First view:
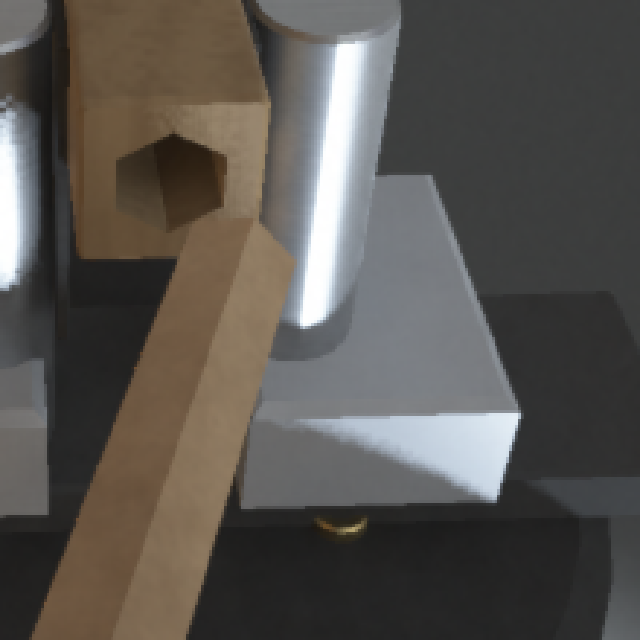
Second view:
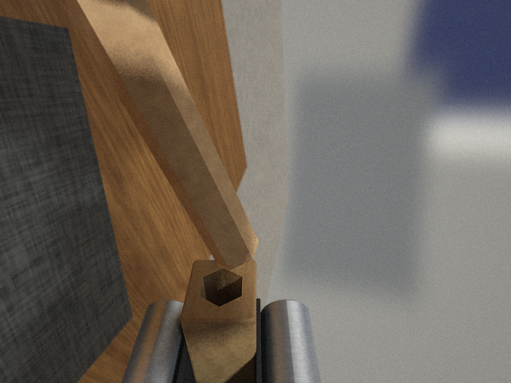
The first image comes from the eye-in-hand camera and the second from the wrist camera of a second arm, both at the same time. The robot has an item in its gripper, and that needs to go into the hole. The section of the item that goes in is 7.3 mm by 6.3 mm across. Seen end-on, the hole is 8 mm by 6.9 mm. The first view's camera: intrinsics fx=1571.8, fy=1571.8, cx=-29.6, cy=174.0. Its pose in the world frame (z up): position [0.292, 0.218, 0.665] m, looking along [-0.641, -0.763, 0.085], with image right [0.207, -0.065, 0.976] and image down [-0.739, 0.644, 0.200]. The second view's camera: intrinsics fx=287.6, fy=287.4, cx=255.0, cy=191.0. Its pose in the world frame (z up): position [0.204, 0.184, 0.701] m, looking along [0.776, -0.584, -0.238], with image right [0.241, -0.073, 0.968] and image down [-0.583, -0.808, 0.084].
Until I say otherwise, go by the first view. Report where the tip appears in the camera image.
[235, 263]
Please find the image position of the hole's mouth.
[170, 183]
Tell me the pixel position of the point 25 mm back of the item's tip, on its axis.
[125, 583]
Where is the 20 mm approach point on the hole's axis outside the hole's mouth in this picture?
[211, 413]
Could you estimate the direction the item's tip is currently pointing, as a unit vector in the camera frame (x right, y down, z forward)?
[0.33, -0.56, 0.76]
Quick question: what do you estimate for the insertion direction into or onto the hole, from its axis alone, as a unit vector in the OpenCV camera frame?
[-0.01, -0.60, 0.80]
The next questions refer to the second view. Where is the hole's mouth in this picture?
[221, 286]
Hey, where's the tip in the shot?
[237, 251]
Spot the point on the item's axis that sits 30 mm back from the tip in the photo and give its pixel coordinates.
[131, 49]
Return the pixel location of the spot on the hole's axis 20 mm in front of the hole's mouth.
[212, 186]
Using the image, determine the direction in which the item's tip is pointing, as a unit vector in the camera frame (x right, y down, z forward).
[0.34, 0.80, 0.49]
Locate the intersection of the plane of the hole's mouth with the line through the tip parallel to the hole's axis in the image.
[238, 285]
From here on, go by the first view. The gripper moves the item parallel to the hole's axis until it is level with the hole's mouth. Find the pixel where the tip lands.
[217, 180]
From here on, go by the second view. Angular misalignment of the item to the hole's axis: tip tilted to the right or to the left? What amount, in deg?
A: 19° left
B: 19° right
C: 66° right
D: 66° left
B
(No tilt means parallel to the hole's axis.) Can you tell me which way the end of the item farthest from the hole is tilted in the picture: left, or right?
Left
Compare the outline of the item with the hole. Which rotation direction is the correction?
Counterclockwise
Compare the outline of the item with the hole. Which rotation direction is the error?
Clockwise
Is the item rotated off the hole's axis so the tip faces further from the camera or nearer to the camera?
nearer
